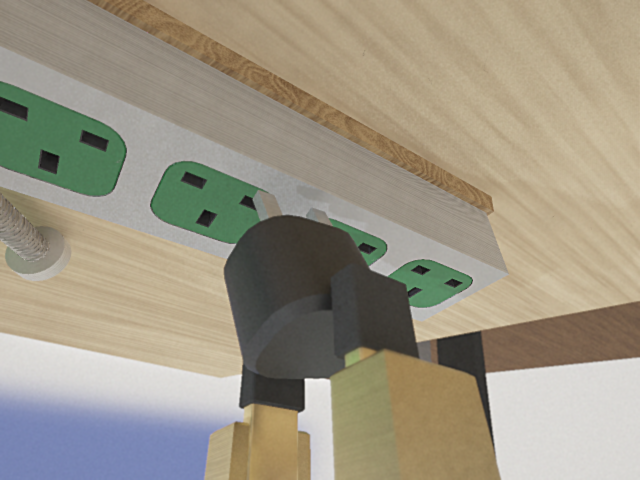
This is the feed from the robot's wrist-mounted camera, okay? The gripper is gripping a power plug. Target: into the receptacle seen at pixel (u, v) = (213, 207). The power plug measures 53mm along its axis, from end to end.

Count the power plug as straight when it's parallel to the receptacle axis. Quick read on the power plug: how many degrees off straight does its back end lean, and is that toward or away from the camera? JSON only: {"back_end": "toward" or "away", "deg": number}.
{"back_end": "toward", "deg": 11.1}
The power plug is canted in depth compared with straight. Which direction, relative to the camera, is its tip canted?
Away from the camera
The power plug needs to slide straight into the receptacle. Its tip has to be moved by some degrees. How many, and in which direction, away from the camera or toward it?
11.1 degrees, toward the camera.
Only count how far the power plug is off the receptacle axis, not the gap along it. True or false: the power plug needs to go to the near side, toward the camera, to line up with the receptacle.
False
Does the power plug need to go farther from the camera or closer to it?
Farther from the camera, by 4.9 mm.
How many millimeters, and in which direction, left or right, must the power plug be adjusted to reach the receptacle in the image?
23.6 mm, left
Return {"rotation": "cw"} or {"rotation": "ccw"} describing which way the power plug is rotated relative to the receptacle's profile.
{"rotation": "cw"}
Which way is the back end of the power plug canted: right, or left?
It's canted right.
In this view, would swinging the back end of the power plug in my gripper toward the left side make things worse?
No
